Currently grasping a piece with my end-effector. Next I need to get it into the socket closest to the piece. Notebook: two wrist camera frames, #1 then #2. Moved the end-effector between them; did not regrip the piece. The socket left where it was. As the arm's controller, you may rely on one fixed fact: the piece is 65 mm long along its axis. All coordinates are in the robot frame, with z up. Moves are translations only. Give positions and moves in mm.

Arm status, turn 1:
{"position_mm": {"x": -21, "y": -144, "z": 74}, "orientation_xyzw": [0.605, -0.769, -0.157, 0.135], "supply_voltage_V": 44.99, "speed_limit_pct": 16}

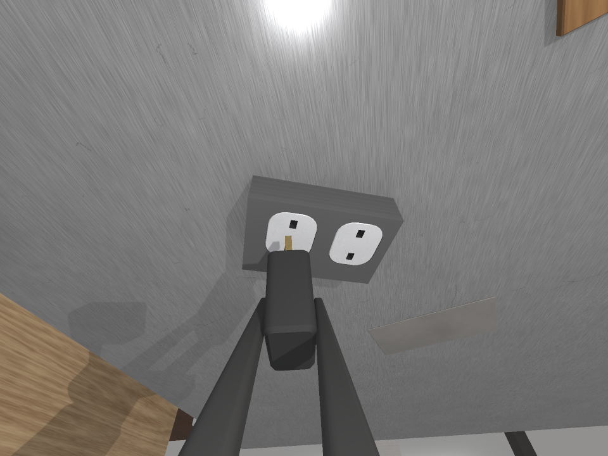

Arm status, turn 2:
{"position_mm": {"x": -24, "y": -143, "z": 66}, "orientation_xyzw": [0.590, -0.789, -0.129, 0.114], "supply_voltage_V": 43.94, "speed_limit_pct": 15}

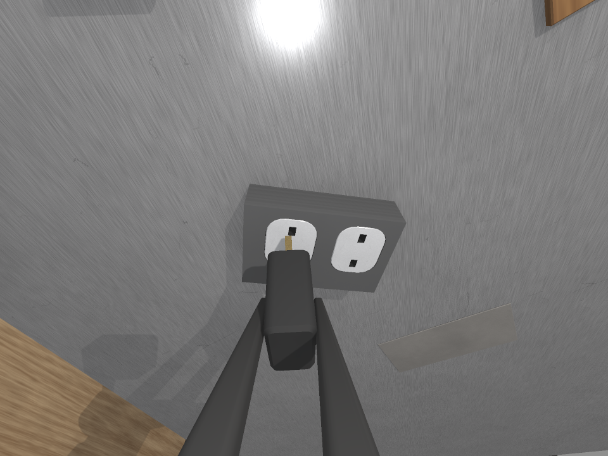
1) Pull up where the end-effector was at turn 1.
{"x": -21, "y": -144, "z": 74}
